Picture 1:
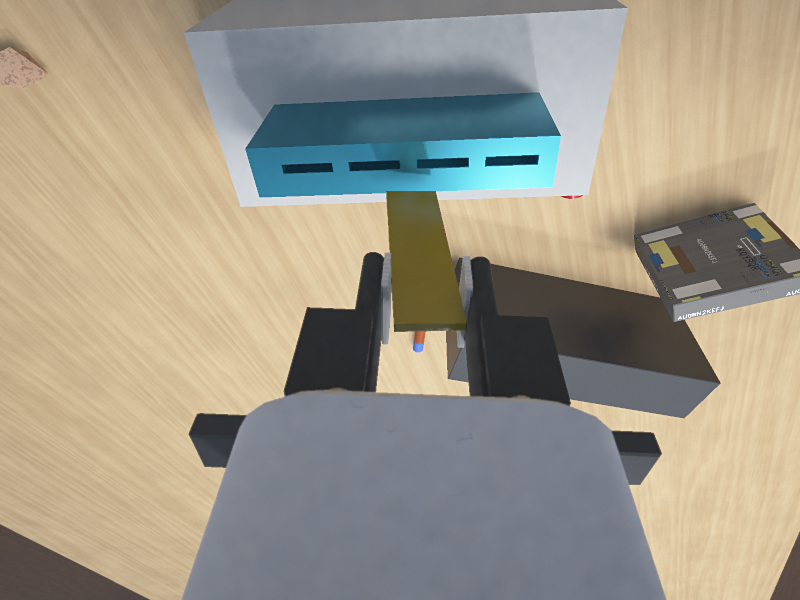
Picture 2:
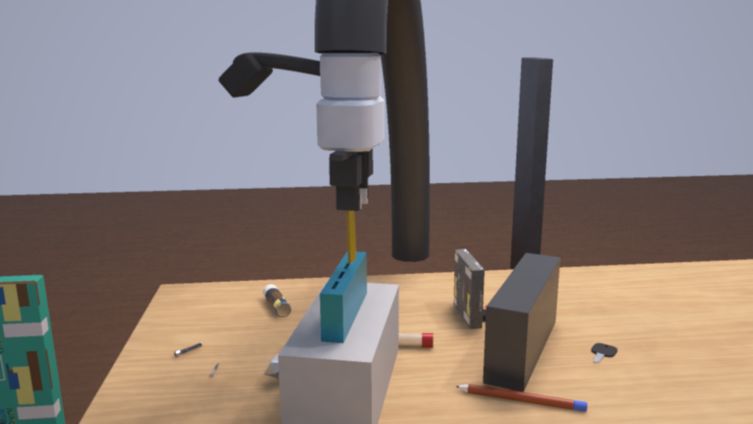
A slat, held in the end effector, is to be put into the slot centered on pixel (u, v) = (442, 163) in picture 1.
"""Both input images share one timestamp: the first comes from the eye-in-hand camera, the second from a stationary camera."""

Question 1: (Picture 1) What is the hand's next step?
Tilt the slat's back end 5 degrees left and 3 degrees away from the camera, pivoting on its tip. Turn it 5 degrees counterclockwise, as seen from its back end. Shift the slat 1.24 cm right and 0.85 cm towards the camera. Then push it straight in.
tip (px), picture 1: x=410, y=194
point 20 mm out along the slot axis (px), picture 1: x=443, y=188
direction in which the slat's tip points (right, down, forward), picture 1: [-0.07, -0.63, 0.77]
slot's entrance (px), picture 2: x=347, y=265
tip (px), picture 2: x=352, y=261
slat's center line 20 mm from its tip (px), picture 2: x=351, y=242
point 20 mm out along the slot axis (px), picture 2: x=346, y=246
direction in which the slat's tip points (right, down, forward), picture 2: [0.03, 0.99, 0.16]
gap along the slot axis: 0.91 cm
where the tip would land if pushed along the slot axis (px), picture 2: x=352, y=270
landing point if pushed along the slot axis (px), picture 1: x=411, y=183
